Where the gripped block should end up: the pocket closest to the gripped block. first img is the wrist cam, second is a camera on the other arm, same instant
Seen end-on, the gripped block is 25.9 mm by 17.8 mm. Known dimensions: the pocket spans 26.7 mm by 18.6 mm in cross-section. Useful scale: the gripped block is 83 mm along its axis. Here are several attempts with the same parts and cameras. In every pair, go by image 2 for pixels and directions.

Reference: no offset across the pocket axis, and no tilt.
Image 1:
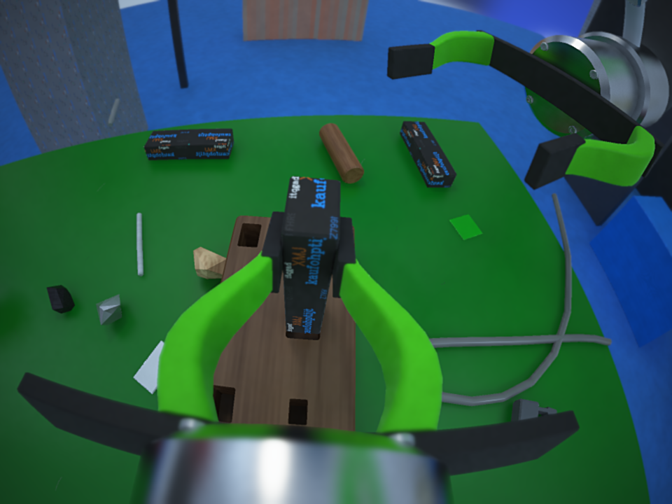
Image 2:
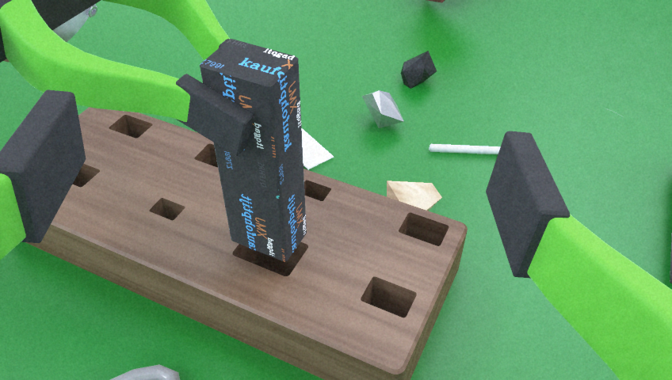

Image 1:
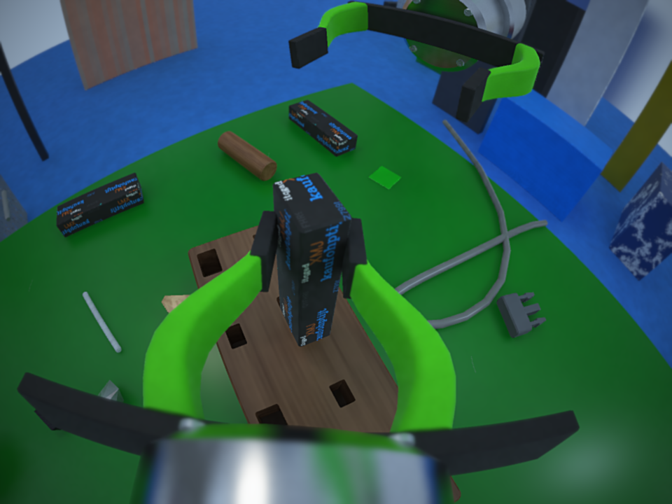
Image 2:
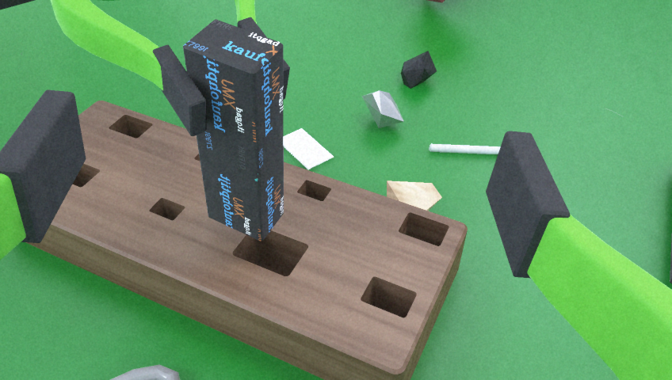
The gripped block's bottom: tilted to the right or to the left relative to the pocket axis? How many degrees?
3 degrees left
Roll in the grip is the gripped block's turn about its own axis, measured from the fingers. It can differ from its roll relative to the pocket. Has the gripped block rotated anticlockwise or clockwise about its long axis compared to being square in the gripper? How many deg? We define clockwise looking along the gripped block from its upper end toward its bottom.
28 degrees anticlockwise
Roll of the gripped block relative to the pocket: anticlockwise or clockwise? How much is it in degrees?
1 degree clockwise
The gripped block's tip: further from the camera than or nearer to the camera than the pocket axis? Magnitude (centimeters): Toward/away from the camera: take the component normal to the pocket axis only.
0.91 cm further
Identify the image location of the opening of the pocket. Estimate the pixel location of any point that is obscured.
(270, 249)

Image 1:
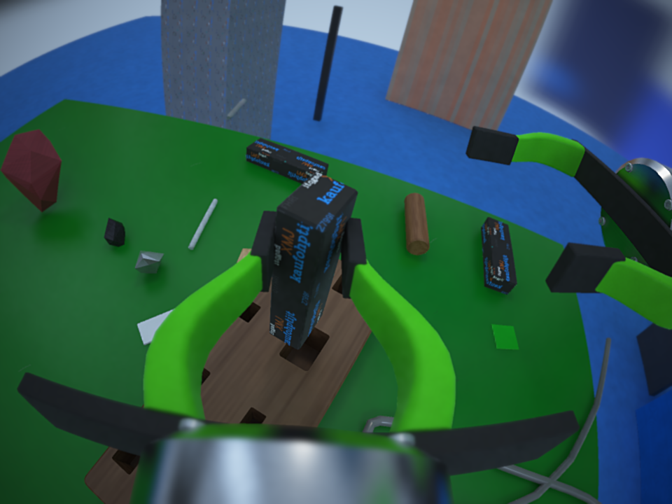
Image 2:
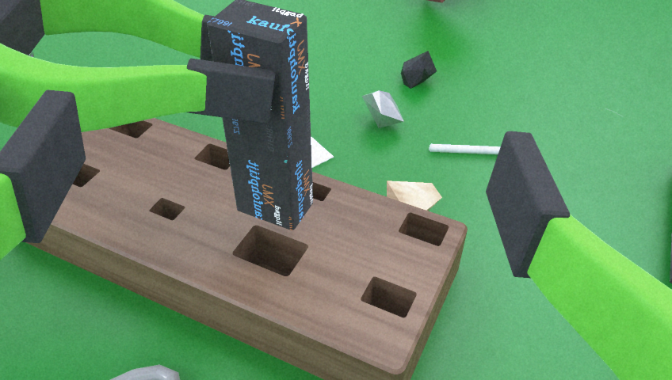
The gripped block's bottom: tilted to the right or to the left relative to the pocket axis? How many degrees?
0 degrees
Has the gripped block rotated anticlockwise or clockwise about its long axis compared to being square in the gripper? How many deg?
27 degrees clockwise
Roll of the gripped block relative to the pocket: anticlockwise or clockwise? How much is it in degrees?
1 degree anticlockwise
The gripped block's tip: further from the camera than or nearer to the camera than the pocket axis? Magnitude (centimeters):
0.62 cm further
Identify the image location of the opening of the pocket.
(270, 249)

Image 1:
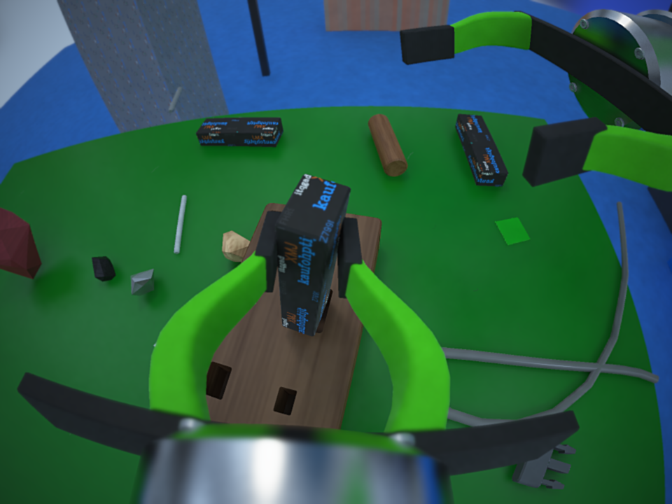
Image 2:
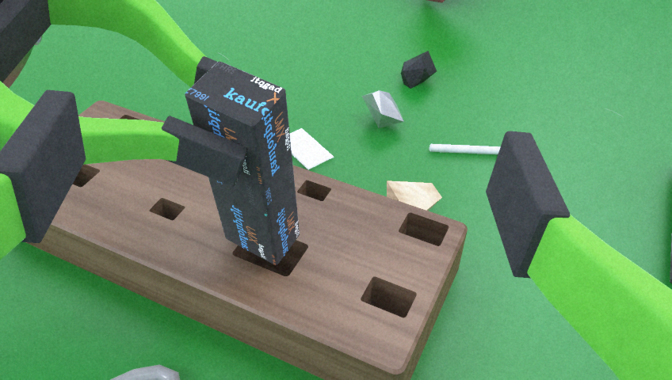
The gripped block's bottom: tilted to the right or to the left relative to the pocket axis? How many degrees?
2 degrees right
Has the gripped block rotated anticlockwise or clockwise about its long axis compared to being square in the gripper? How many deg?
16 degrees clockwise
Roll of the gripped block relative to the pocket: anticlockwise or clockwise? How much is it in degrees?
4 degrees clockwise
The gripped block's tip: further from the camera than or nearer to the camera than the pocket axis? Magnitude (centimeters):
0.36 cm further
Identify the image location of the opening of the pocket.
(270, 249)

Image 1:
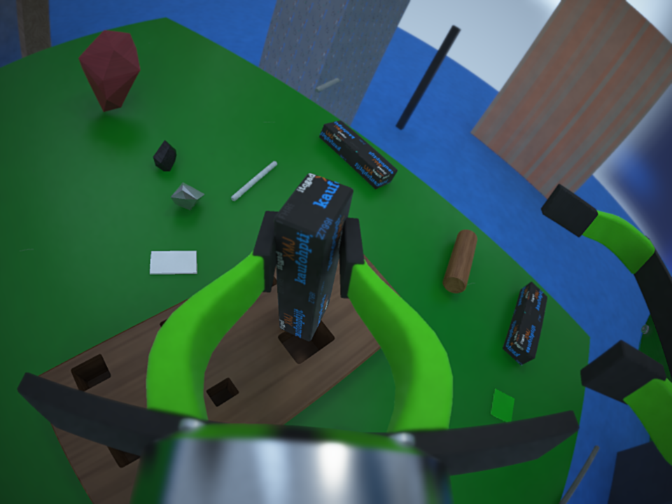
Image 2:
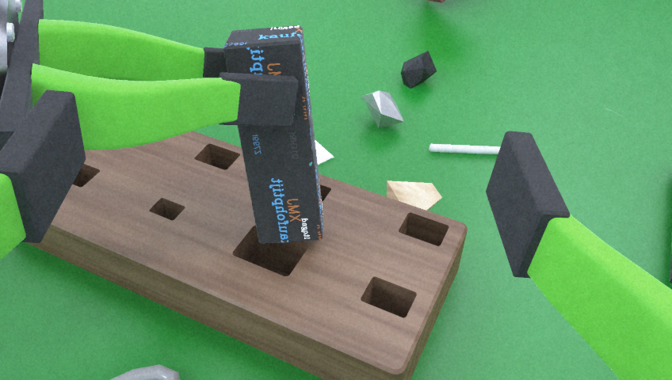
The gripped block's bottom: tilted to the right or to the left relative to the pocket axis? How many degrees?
3 degrees right
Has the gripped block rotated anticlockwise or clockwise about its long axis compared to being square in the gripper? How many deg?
21 degrees clockwise
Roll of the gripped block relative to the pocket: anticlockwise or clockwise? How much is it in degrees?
26 degrees anticlockwise
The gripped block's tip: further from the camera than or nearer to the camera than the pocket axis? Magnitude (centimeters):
0.56 cm further
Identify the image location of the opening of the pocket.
(270, 249)
